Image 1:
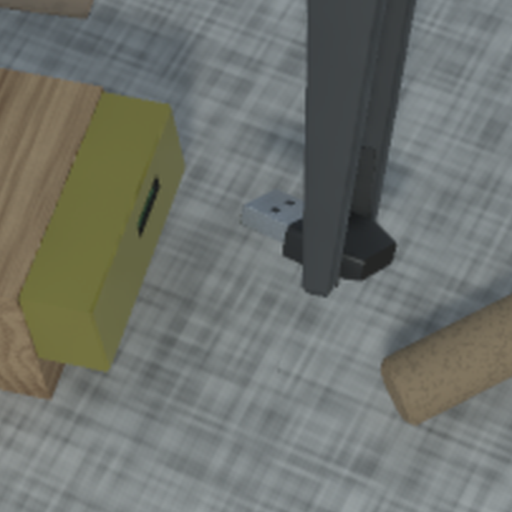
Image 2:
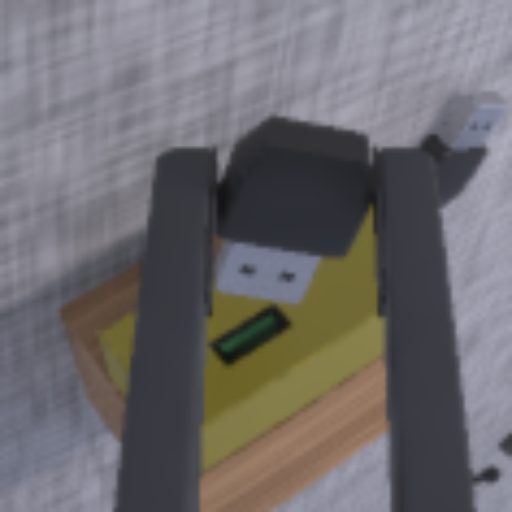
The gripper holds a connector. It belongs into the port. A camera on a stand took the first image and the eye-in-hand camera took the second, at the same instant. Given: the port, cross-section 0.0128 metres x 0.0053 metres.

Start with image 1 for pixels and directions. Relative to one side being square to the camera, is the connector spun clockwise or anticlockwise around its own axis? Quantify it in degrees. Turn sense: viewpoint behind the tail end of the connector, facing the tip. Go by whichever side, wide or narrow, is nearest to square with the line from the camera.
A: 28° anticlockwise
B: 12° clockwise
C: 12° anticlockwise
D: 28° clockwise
A
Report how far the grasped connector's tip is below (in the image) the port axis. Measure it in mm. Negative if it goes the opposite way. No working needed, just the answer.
-4.2
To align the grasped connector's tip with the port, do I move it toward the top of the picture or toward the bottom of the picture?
down
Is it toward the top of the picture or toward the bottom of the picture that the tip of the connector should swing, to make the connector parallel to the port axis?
down
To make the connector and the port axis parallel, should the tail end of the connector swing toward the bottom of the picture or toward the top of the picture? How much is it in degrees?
12° up
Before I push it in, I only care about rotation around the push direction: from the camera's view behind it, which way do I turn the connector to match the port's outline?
Counterclockwise
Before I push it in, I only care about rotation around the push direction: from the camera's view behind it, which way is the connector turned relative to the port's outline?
Clockwise
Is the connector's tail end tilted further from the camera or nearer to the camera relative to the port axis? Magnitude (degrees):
12° nearer
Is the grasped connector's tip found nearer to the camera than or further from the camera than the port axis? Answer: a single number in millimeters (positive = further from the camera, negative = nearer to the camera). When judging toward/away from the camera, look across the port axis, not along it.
-3.6
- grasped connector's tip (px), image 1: [257, 205]
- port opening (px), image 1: [148, 206]
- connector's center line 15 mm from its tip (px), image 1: [319, 234]
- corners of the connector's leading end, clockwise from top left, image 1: [243, 203], [275, 187], [271, 207], [238, 224]
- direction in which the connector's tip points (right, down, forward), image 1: [-0.85, -0.31, 0.42]
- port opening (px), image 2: [250, 334]
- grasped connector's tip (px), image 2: [256, 285]
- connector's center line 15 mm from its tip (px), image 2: [286, 215]
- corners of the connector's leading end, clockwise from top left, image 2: [214, 265], [299, 279], [299, 305], [213, 291]
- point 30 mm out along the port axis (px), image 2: [244, 226]
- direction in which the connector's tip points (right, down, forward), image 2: [-0.27, 0.73, 0.62]
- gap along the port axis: 23.4 mm
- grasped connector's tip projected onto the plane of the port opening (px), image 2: [260, 365]
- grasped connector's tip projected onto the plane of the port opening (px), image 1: [147, 184]
